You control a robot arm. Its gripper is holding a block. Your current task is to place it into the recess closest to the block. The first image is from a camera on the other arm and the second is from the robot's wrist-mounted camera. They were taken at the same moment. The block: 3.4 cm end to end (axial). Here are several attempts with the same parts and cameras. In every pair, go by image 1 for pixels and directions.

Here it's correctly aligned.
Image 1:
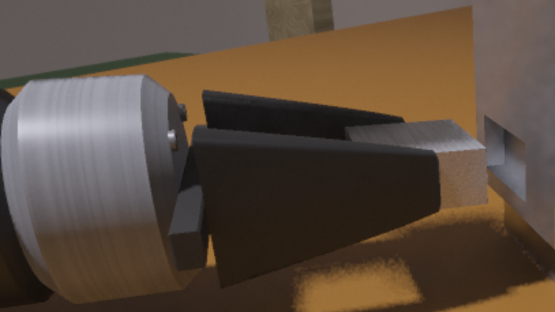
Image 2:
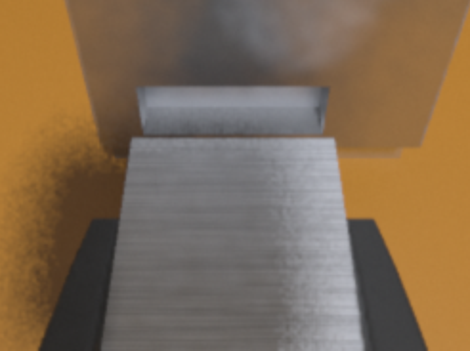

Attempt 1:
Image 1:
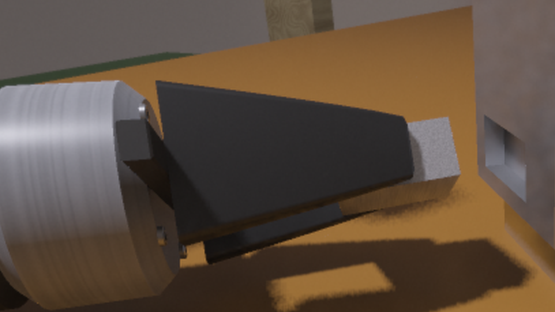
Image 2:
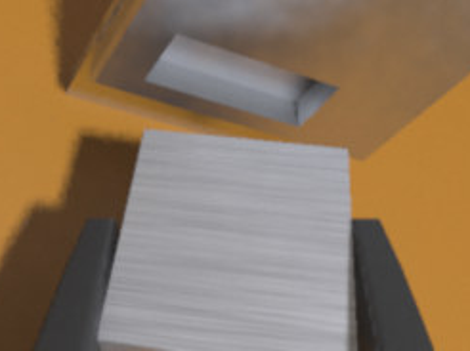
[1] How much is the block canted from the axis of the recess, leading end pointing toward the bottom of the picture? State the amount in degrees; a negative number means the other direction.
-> -4
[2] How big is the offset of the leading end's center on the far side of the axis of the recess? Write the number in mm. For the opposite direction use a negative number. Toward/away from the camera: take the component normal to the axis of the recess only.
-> -0.1
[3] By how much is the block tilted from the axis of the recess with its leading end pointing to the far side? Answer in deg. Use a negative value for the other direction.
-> -5

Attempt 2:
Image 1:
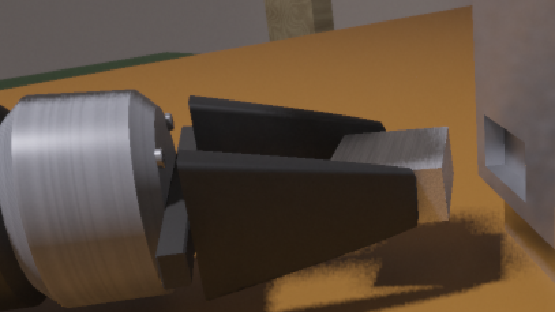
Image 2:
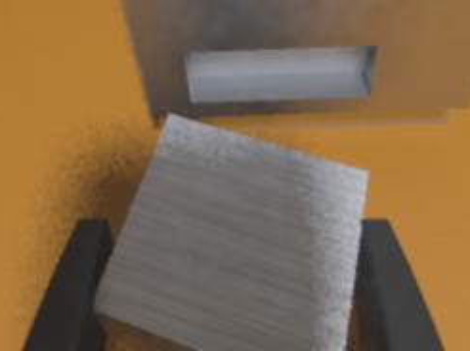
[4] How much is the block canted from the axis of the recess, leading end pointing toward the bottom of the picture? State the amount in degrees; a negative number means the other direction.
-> 1
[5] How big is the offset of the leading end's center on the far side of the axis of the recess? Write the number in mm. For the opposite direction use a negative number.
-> 5.3
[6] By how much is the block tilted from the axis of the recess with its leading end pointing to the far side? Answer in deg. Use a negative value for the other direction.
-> -18
